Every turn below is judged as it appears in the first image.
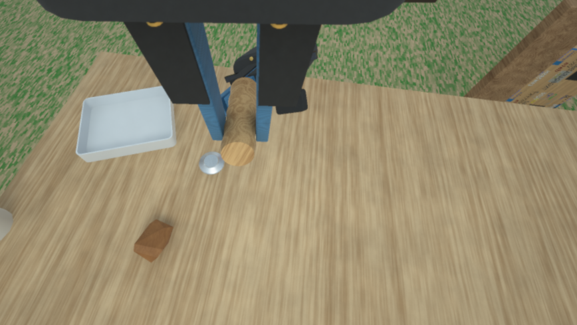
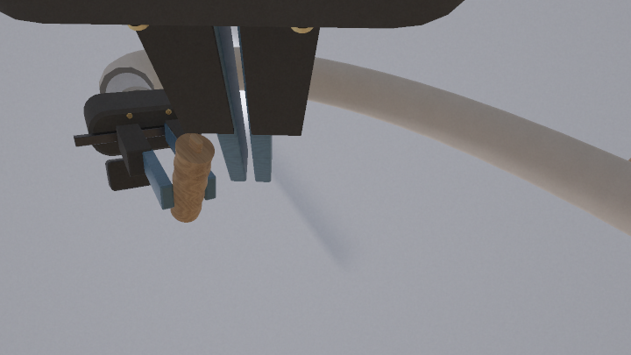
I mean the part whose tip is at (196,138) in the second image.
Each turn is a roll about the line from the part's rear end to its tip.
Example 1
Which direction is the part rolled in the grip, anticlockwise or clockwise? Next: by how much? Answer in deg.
clockwise, 22 degrees
